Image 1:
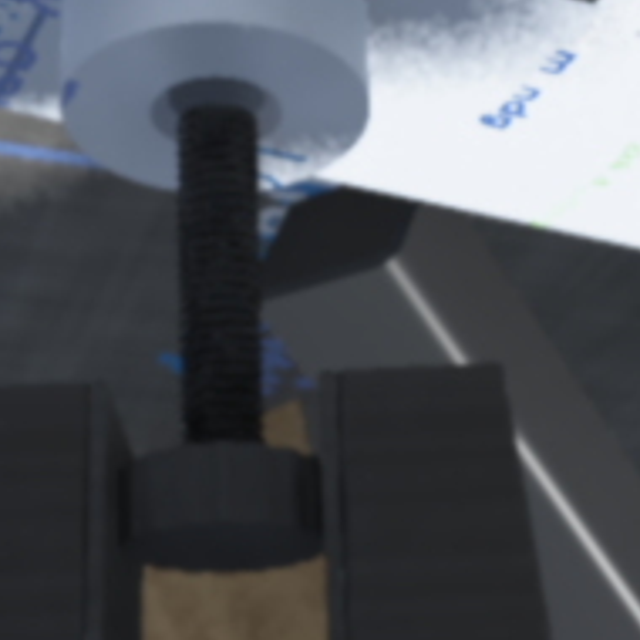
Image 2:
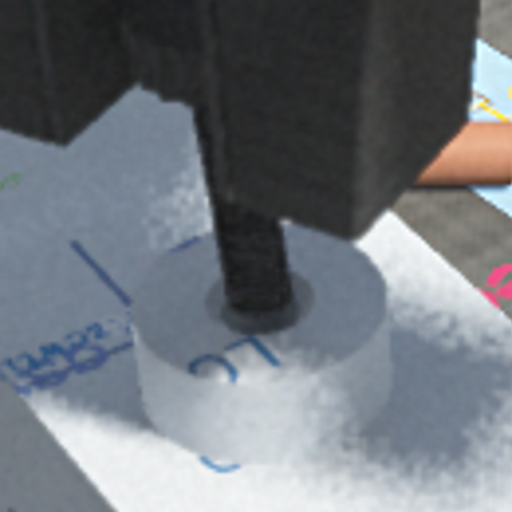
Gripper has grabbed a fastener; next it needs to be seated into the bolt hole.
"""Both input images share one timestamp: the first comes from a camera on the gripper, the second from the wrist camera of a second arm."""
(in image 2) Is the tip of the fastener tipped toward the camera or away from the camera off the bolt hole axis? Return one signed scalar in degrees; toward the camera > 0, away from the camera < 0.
-4
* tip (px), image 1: (217, 120)
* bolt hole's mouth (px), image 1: (216, 114)
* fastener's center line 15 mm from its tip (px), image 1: (222, 415)
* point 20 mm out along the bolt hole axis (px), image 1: (219, 501)
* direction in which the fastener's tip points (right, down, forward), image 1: [-0.04, -0.95, 0.30]
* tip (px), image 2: (259, 296)
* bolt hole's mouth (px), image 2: (259, 300)
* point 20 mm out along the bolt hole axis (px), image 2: (233, 3)
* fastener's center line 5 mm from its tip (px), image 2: (249, 232)
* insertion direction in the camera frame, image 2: [-0.02, 0.74, 0.67]
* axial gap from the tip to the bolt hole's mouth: 0.3 mm
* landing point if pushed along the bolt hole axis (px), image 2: (260, 300)
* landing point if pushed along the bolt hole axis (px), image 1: (217, 114)
